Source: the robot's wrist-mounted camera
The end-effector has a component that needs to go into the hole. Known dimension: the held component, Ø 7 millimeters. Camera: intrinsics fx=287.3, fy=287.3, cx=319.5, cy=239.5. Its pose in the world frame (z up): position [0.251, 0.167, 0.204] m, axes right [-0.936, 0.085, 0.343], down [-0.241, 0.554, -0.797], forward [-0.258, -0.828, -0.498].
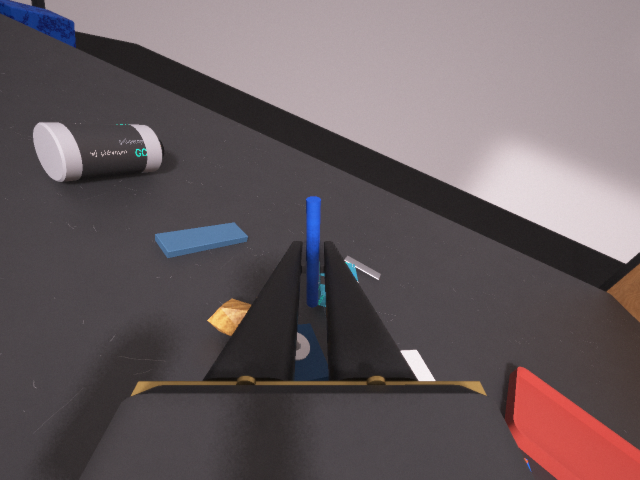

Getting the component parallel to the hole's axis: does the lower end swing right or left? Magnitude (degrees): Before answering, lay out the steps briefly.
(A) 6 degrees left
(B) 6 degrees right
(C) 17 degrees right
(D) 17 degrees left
Lower end at [312, 303]
50 mm back along its center line: [313, 233]
If it were straight, that would be at [344, 237]
The difference has a component of 28.9 px left
At about 1.93 px/mm, that's 28.9 / 1.93 = 15.0 mm
Its top leans asin(15.0 / 50) = 17° that way, so its lower end points right
Final answer: D

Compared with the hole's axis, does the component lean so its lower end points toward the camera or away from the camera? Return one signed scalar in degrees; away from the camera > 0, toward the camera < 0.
7

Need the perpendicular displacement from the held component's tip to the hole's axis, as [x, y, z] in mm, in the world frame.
[0.4, 5.0, 0.0]

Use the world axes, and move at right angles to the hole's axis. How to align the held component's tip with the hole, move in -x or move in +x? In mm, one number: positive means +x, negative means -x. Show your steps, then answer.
Move right ≈ 1.6 mm, along [-0.93, 0.38, 0.00]
Move away from the camera ≈ -4.8 mm, along [-0.38, -0.93, 0.00]
x: 1.6 × -0.93 + -4.8 × -0.38 = 0.3 mm
Final answer: 0.3

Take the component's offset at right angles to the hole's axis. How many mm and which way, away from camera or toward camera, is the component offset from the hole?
4.8 mm away from the camera.
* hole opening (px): [294, 344]
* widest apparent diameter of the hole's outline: 12 px
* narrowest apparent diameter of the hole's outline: 9 px
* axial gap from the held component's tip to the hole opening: 34.5 mm
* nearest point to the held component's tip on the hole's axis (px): [312, 309]
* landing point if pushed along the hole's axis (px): [295, 338]
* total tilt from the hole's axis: 19 degrees
